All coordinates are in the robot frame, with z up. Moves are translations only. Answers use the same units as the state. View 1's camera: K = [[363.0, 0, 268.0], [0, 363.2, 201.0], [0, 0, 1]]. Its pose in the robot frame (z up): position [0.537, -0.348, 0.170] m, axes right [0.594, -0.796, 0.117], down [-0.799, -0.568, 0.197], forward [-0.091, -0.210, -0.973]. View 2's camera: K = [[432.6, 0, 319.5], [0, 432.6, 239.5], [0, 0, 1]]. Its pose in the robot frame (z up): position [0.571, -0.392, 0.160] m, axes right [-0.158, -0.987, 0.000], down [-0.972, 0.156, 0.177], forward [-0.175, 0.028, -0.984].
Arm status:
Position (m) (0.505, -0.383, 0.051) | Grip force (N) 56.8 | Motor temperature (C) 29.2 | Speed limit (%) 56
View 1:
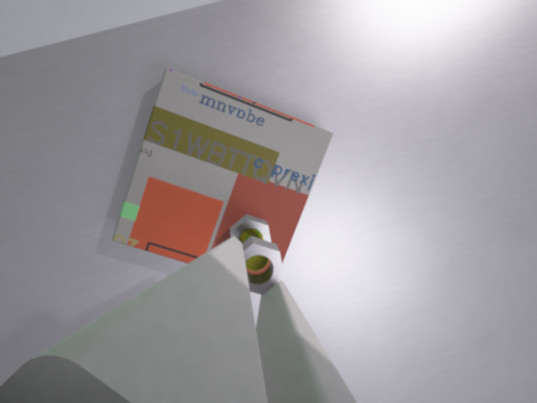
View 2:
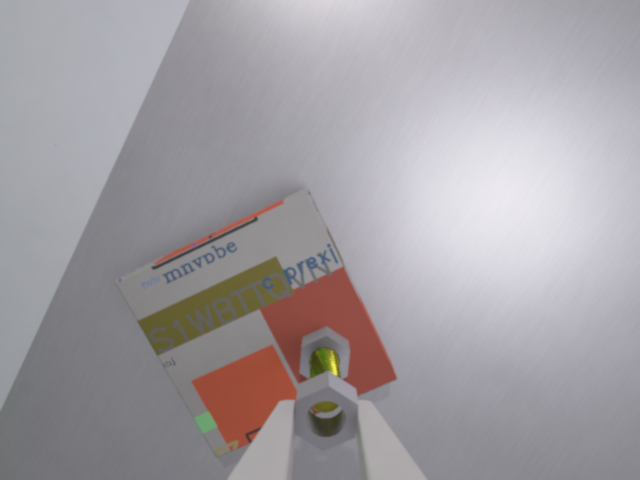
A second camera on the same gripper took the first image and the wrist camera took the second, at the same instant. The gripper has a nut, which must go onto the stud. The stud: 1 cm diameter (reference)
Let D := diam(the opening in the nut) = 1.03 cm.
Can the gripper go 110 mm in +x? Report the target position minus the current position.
(0.110, 0.000, 0.000)
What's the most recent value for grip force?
56.8 N
